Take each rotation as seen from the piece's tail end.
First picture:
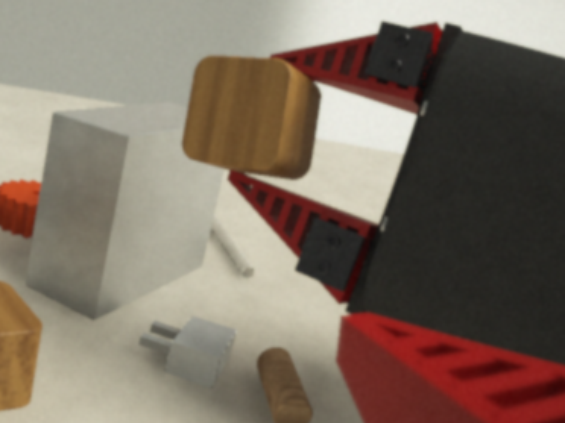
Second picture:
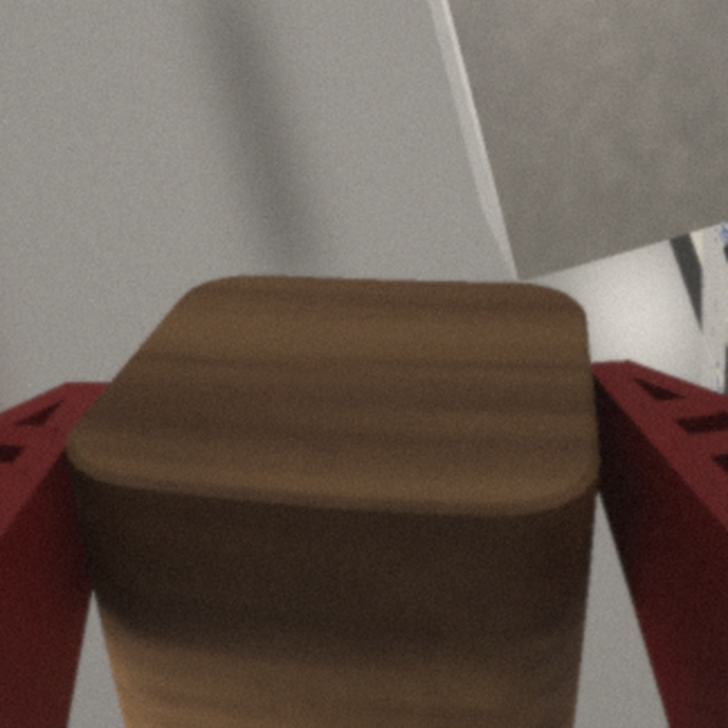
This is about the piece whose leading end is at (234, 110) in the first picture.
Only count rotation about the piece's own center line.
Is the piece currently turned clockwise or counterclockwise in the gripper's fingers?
clockwise
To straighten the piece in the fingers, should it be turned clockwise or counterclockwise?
counterclockwise
